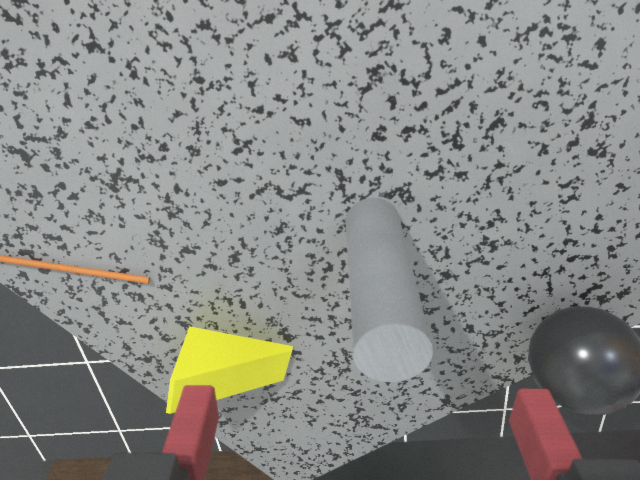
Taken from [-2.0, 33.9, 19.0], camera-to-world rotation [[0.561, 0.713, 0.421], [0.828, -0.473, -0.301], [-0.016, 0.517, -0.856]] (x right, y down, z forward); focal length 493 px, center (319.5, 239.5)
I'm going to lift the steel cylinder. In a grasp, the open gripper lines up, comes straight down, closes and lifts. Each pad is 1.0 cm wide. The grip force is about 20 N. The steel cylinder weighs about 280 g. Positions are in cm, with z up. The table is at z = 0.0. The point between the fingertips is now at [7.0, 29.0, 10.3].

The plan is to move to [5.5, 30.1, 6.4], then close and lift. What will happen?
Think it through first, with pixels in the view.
Open fingertips: [235, 259] and [484, 261]
Their height above the table: 6.4 cm
Way in: clear.
Between the pads: nothing. They close 0.5 cm to the side of it.
Answer: The fingers miss it, and close on air.

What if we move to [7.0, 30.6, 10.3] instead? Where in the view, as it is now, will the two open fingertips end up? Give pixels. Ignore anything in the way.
[265, 377] and [572, 381]

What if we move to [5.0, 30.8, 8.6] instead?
[232, 279] and [525, 281]
